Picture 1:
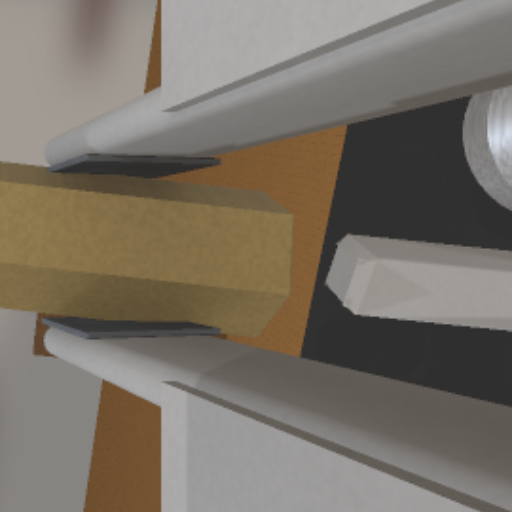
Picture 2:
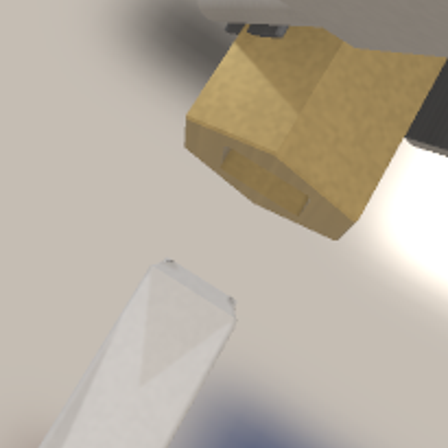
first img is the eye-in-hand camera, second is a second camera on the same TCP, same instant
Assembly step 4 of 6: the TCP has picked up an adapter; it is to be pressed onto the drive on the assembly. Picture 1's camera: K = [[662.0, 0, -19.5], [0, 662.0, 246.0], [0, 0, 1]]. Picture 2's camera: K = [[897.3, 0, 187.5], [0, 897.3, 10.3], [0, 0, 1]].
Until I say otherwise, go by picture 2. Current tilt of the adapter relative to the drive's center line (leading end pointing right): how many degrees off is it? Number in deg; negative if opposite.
-1
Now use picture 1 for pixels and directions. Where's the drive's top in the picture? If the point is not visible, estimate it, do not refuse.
[340, 272]
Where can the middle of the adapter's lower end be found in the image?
[262, 263]
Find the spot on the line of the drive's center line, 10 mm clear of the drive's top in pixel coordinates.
[275, 265]
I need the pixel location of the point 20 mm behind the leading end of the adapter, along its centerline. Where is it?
[131, 248]
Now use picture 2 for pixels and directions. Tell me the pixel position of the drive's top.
[202, 283]
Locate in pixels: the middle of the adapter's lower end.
[263, 182]
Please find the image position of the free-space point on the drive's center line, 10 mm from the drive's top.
[252, 197]
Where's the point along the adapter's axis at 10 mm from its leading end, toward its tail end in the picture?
[310, 103]
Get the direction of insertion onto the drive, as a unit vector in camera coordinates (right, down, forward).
[-0.52, 0.78, -0.35]
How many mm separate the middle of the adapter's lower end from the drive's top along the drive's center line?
12 mm
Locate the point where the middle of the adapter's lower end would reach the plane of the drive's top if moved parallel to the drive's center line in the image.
[203, 284]
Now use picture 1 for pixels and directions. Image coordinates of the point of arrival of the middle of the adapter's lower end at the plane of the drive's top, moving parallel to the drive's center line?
[340, 271]
